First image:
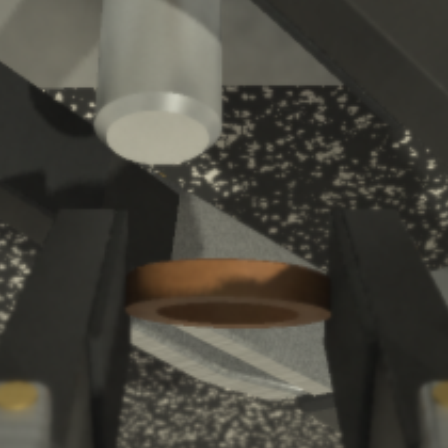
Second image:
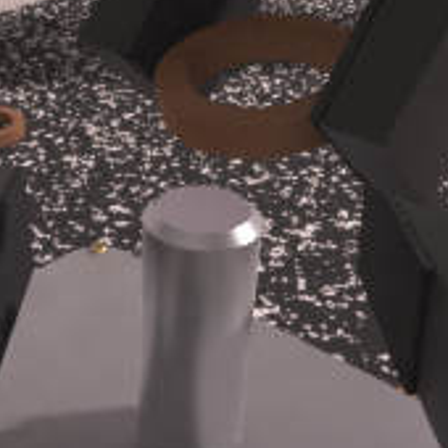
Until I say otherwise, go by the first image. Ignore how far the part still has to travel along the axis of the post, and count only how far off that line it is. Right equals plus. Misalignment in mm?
11.0 mm
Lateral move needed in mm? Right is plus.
-11.0 mm
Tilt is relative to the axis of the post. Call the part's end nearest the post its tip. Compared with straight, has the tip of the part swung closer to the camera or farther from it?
closer
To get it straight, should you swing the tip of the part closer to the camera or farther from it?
farther
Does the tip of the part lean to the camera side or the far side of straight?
It leans to the camera side, by 14°.
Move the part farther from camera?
No
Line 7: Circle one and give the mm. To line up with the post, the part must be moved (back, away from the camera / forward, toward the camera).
Forward, toward the camera, 1.4 mm
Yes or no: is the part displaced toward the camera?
No
